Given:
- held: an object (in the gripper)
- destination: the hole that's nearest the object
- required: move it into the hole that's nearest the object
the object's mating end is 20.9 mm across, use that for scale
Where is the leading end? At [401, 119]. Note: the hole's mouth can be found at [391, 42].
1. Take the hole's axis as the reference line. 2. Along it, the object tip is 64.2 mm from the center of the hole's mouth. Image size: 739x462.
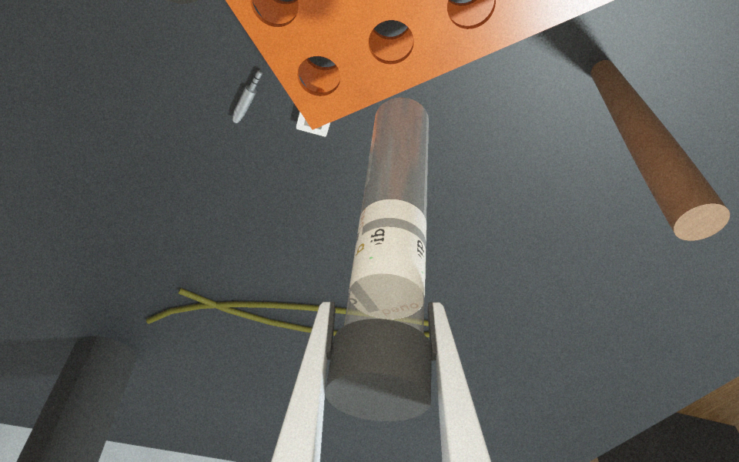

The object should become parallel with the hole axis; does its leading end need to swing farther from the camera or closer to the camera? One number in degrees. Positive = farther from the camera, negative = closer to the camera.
2

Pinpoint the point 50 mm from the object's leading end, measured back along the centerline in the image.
[394, 208]

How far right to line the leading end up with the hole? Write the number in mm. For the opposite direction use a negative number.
-3.4

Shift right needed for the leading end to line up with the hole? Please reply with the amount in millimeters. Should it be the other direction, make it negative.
-3.4

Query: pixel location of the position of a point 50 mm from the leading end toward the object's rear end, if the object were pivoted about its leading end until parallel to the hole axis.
[405, 204]

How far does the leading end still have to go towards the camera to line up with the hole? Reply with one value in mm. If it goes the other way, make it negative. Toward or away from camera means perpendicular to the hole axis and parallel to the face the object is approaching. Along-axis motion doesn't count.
2.4

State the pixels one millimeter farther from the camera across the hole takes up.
2.0

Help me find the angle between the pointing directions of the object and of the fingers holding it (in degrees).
5°

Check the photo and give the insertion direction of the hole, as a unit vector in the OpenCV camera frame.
[0.02, -0.70, 0.72]

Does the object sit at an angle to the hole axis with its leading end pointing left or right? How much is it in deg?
right, 4°

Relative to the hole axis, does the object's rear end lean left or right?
left

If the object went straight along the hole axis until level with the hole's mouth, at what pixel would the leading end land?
[398, 47]

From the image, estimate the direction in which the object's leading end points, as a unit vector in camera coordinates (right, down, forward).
[0.09, -0.72, 0.68]

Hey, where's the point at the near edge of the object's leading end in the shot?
[401, 98]
